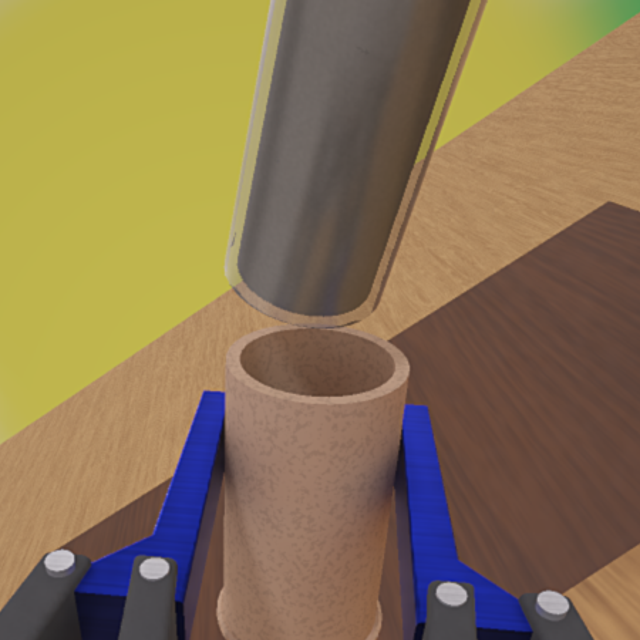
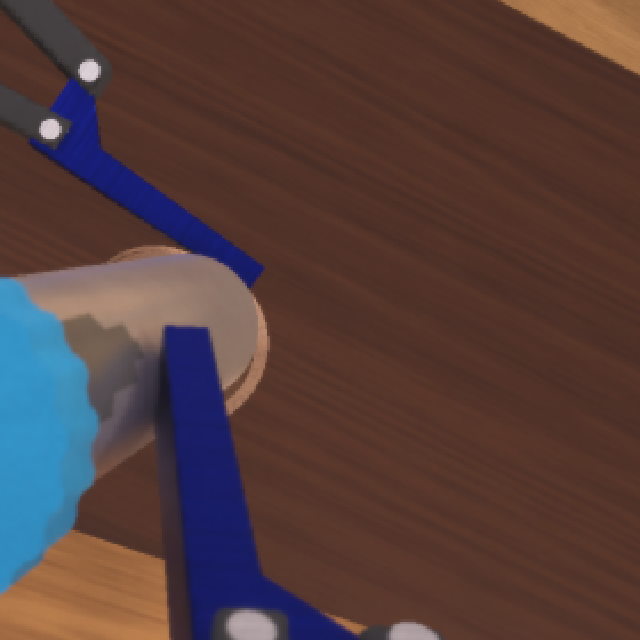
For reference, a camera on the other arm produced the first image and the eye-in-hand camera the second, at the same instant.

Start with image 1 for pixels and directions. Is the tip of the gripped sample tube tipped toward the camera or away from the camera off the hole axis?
Away
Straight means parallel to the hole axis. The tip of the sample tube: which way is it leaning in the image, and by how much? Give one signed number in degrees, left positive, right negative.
10°
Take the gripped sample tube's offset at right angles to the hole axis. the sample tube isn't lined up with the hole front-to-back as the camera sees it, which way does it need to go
back, away from the camera
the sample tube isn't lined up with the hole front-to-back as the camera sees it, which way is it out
forward, toward the camera
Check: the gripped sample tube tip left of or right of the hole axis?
Left
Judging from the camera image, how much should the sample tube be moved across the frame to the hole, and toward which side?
4 mm toward the right
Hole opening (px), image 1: [317, 360]
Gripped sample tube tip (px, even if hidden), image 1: [302, 280]
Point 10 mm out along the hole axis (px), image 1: [320, 312]
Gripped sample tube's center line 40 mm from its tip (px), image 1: [361, 58]
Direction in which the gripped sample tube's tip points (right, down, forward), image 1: [-0.17, 0.68, 0.72]
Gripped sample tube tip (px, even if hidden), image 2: [185, 326]
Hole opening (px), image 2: [181, 345]
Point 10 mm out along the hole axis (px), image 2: [187, 350]
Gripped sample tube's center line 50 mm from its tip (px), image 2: [122, 351]
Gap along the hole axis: 18 mm
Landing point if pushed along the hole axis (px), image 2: [175, 319]
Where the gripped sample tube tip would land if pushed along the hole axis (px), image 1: [297, 368]
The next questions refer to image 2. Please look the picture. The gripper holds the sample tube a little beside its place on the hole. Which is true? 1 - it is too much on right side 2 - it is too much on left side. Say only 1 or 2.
2
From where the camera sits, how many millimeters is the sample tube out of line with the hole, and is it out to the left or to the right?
1 mm, to the left
